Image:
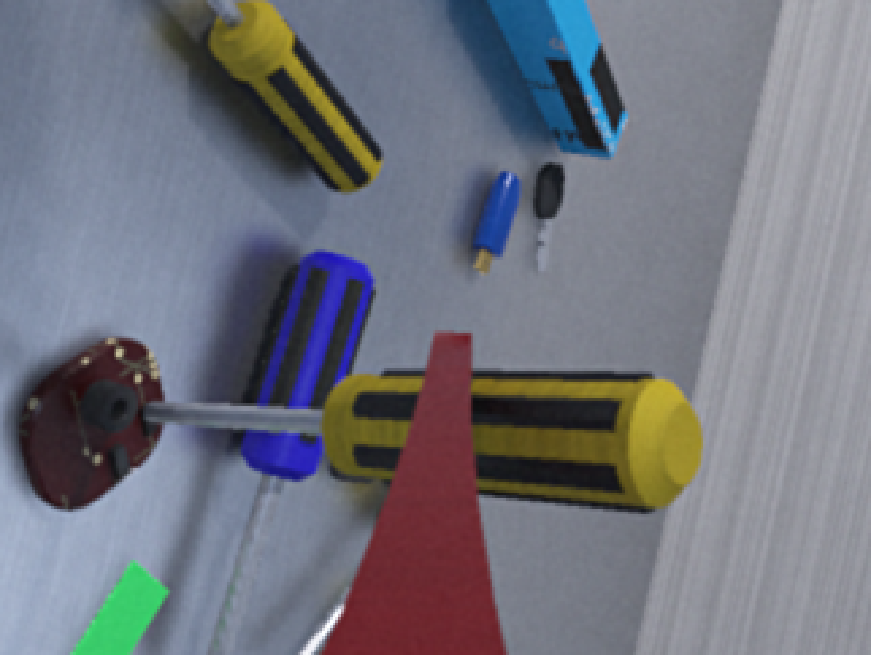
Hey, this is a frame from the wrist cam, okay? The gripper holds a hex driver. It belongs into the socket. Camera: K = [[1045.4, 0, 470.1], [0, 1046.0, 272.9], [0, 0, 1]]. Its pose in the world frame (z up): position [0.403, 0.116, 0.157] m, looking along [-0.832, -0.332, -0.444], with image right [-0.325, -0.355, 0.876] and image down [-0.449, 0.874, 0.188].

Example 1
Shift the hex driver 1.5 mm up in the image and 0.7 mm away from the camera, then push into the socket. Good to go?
No. That move goes the wrong way. Tilt the hex driver's rear end 8 degrees down in the image and 17 degrees away from the camera, pivoting on its tip. Turn it 4 degrees counterclockwise, as seen from its rear end. Shift the hex driver 1.5 mm down in the image and 0.7 mm away from the camera. Then slide it straight in.
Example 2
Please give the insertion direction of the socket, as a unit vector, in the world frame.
[0.00, 0.00, -1.00]
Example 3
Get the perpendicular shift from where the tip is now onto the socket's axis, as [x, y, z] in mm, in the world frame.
[-0.9, 1.4, 0.0]
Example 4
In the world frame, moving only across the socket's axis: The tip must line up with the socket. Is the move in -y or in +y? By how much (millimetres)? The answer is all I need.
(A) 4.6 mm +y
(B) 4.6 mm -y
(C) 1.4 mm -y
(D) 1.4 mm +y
D
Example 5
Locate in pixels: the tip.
(151, 411)
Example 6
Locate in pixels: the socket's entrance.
(120, 409)
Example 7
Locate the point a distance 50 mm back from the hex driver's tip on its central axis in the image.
(326, 422)
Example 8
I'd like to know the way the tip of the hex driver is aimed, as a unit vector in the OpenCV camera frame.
[-0.77, 0.05, 0.64]
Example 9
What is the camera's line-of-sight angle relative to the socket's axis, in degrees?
48 degrees
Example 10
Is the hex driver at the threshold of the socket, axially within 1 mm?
No
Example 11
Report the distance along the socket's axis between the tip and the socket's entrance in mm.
8.2 mm
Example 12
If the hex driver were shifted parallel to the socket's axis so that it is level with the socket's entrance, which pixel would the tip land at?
(120, 401)
